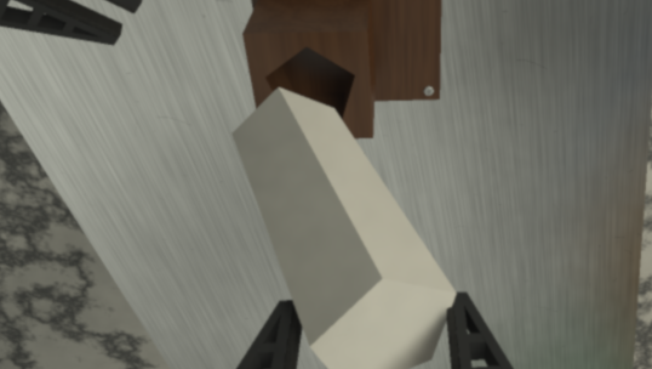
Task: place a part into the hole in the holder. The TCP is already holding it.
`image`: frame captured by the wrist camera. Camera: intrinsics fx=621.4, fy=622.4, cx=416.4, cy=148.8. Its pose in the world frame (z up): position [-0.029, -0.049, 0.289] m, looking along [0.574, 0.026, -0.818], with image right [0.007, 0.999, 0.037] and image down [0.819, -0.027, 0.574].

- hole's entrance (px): (311, 89)
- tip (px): (286, 134)
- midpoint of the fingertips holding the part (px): (374, 304)
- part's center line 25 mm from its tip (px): (308, 177)
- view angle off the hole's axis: 30°
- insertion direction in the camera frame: [-0.04, -0.57, 0.82]
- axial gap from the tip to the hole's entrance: 40.1 mm
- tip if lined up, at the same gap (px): (299, 150)
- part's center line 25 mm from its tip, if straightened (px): (275, 183)
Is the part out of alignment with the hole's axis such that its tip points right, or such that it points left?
left
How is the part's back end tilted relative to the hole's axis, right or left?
right
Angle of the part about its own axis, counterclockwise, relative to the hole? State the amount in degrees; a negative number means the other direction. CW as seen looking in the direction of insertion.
1
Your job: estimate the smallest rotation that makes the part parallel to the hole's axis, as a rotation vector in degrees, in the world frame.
[22, 1, 0]
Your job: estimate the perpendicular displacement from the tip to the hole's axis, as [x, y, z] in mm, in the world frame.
[6.1, 3.2, 0.0]
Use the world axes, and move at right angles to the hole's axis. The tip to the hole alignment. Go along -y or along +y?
+y
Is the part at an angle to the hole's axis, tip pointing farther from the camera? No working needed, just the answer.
yes
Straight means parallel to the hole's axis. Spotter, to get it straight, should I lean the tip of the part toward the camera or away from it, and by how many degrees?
Toward the camera, 8°
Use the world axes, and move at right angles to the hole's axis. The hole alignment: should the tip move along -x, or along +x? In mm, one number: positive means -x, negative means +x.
-6.1
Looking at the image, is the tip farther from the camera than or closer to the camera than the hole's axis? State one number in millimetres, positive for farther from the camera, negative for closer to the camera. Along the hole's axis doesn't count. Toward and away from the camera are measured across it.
-4.9
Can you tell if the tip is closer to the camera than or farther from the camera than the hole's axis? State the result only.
closer
